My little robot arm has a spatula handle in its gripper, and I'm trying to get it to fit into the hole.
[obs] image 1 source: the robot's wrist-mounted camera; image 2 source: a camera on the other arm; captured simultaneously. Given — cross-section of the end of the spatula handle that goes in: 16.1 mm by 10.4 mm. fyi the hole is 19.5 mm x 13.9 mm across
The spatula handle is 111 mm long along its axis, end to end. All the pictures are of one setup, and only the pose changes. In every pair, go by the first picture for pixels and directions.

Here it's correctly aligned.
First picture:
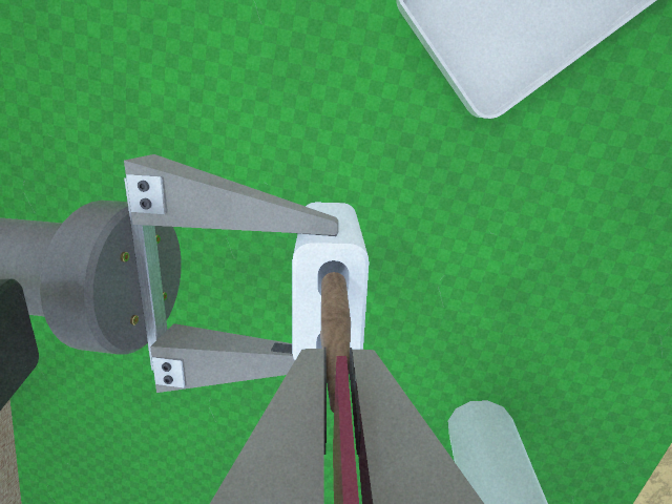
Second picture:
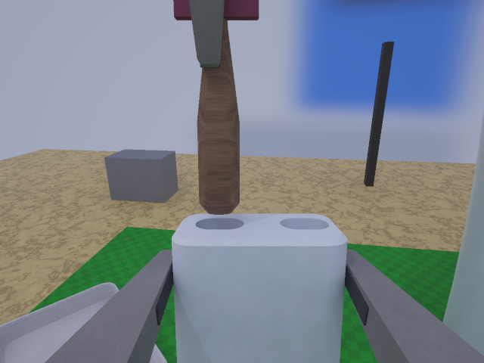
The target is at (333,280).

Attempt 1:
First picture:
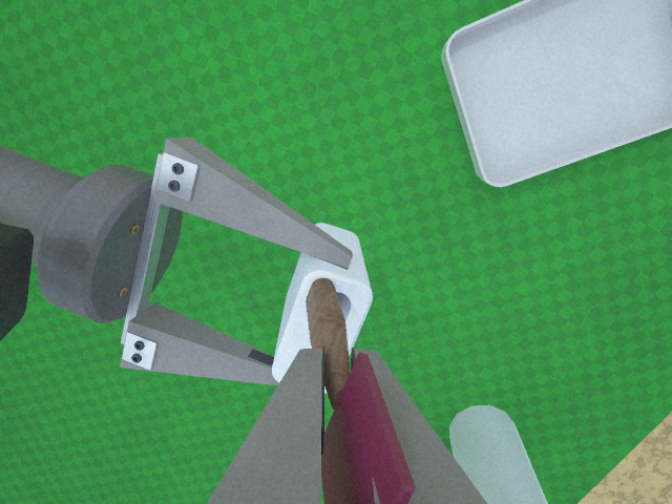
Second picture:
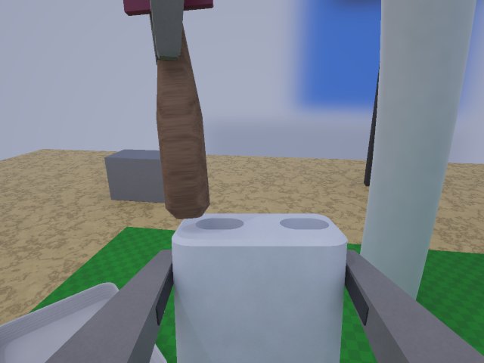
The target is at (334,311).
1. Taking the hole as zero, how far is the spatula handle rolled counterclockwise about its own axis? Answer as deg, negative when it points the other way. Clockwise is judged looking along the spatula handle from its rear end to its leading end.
-1
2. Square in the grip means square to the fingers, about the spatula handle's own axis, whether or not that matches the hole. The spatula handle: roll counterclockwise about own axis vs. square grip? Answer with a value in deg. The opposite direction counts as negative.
-19
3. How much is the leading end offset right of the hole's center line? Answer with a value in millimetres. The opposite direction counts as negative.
-6.3
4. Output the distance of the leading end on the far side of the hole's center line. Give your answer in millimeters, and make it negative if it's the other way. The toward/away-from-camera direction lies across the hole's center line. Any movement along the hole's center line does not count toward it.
-13.1
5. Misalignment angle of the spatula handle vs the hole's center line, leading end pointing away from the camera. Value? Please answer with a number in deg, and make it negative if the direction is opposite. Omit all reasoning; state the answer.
3
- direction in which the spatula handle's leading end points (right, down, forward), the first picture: [-0.13, -0.29, 0.95]

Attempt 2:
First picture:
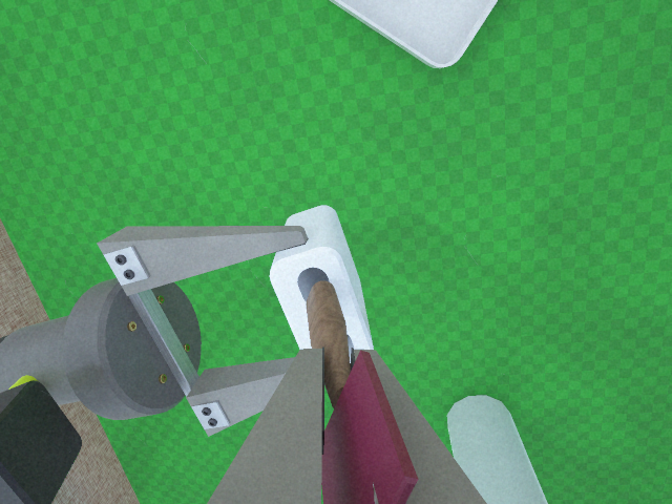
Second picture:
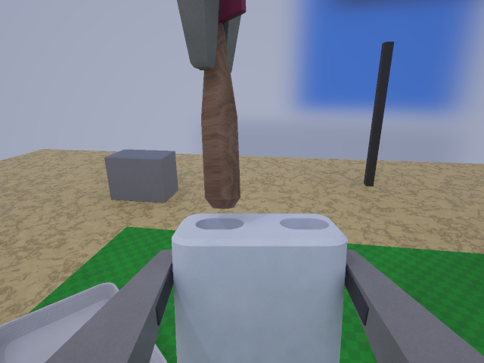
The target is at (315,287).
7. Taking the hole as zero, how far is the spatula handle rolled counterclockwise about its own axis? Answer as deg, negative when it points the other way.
-41
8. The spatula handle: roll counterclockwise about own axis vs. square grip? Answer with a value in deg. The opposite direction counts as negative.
-20
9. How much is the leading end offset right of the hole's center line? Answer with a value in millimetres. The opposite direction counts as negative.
2.1
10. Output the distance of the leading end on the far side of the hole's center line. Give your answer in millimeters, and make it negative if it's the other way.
0.4
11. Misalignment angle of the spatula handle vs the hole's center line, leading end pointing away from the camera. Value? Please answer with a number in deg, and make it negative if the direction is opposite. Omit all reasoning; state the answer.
5
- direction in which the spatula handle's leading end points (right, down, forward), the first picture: [-0.13, -0.26, 0.96]

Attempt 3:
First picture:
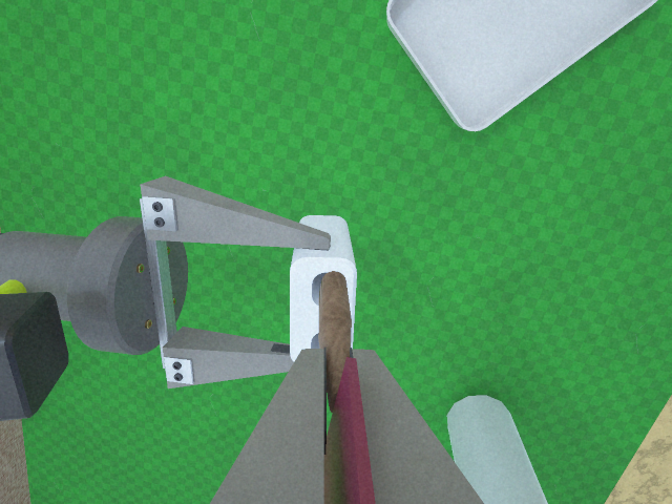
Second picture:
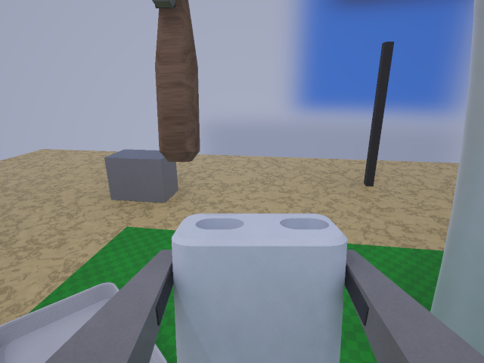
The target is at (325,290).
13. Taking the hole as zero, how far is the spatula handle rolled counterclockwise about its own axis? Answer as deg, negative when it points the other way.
-10
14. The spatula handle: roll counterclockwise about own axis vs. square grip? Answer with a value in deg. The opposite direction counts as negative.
-10
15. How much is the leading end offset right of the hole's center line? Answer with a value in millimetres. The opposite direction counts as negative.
3.2
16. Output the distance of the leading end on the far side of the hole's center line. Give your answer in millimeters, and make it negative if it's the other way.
-15.4
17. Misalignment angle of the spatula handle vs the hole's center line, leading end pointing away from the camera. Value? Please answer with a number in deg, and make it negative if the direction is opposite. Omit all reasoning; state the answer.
0
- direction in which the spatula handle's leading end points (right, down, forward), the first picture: [-0.04, -0.35, 0.94]

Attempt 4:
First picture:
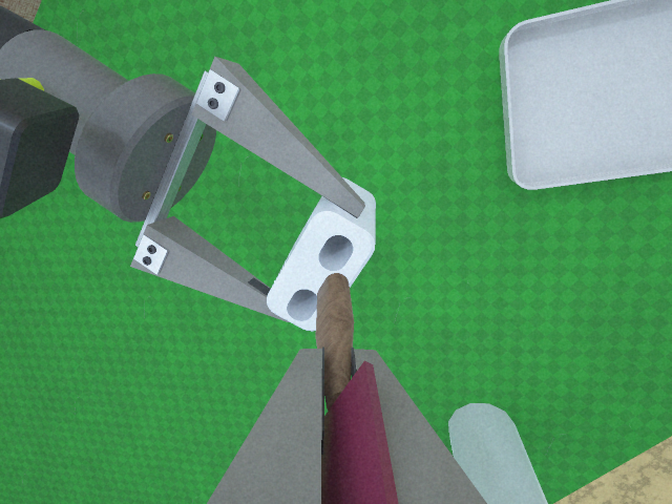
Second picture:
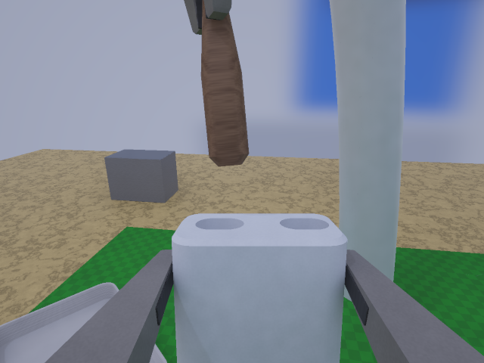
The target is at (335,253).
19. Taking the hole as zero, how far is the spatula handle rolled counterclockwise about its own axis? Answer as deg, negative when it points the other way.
-1
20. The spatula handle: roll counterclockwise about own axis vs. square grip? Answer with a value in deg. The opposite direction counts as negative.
-29
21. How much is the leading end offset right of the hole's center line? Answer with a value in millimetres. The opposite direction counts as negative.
2.0
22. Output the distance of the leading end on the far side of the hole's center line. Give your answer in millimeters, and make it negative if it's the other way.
5.0
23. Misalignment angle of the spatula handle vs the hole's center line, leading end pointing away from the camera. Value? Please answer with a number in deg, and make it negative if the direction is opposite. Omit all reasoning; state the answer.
3
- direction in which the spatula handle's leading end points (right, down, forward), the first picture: [-0.03, -0.34, 0.94]

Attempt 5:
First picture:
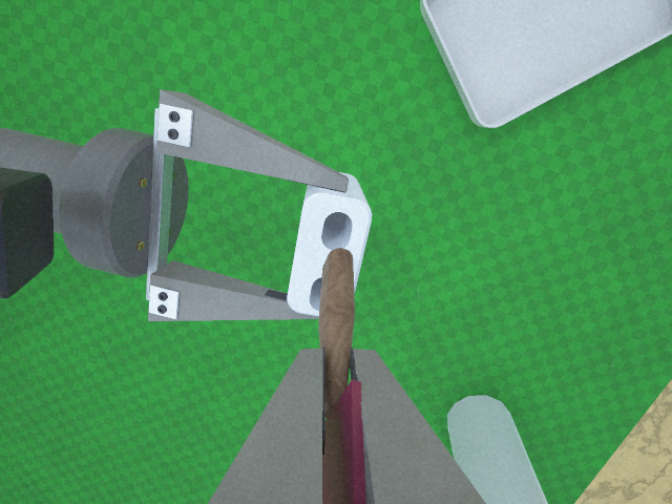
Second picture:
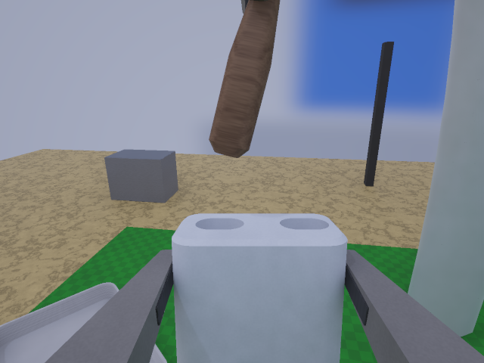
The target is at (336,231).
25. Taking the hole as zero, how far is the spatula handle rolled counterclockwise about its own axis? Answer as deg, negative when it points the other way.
-10
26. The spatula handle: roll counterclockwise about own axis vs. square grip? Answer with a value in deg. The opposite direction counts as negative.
-19
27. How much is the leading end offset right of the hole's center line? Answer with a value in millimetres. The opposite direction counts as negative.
-0.7
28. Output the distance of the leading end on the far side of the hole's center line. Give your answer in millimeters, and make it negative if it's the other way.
2.9
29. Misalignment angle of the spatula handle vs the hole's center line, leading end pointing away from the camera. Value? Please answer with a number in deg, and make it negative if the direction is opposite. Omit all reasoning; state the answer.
-14
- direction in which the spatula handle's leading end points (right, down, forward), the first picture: [0.01, -0.55, 0.83]
